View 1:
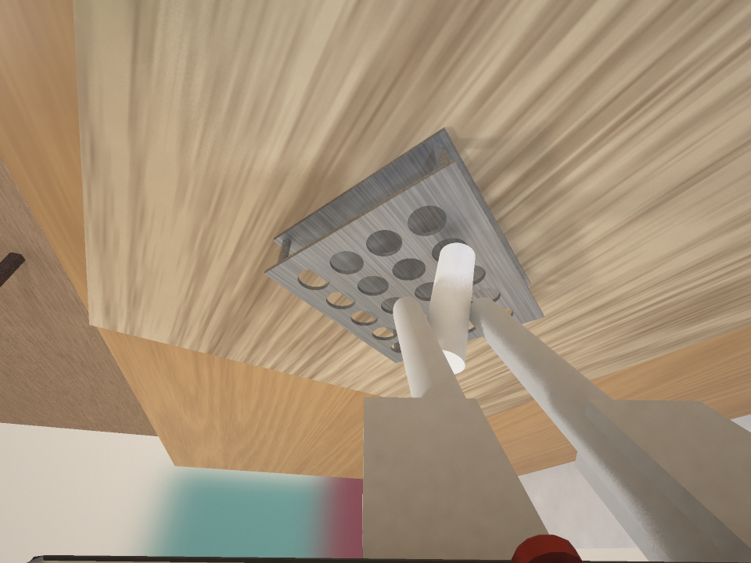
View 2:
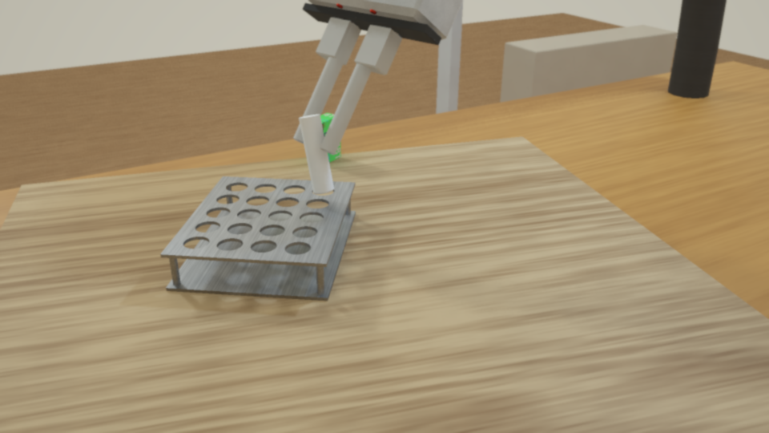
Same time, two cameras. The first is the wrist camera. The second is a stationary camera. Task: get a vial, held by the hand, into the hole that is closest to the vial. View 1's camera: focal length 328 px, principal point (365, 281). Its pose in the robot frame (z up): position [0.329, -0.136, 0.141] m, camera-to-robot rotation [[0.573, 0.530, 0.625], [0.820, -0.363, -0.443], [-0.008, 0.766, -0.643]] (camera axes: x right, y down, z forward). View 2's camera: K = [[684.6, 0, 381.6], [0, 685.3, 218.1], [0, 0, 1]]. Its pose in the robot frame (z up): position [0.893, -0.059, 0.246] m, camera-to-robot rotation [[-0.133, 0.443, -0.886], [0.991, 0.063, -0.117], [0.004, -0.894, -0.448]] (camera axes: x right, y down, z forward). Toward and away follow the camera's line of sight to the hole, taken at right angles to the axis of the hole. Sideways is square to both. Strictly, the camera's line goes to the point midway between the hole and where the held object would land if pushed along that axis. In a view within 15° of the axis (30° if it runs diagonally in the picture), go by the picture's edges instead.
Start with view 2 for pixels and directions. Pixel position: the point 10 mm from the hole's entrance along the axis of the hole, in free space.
(317, 191)

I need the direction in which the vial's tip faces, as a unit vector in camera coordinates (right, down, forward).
[0.17, 0.96, 0.23]

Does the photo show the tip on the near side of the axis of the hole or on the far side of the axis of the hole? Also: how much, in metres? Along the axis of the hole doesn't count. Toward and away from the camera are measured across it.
0.0030 m to the far side

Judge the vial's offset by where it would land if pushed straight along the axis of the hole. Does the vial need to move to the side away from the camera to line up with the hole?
No

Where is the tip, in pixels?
(323, 191)

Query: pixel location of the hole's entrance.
(317, 203)

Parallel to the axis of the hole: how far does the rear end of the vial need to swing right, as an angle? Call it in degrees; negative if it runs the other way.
9

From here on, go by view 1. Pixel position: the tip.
(457, 254)

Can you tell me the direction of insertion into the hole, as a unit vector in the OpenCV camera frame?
[0.01, -0.77, 0.64]

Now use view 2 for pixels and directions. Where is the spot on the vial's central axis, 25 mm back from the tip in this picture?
(317, 158)

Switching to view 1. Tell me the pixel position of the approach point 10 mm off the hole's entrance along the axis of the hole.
(453, 266)

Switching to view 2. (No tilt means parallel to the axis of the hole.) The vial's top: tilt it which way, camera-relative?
Toward the camera.

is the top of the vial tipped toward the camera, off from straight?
no

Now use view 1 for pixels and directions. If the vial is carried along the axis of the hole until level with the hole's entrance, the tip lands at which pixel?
(454, 242)

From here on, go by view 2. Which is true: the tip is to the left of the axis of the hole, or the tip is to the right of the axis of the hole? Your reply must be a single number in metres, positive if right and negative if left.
0.0050

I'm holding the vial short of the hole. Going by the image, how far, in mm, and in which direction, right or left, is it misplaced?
5.0 mm, right

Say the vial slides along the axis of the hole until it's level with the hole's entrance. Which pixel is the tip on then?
(324, 201)

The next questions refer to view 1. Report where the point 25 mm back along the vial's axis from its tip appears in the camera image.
(451, 295)

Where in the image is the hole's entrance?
(449, 251)

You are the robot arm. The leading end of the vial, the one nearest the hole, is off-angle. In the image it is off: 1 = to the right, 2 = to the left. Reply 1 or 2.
1

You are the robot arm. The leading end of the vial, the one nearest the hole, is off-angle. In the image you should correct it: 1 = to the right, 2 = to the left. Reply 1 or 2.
2
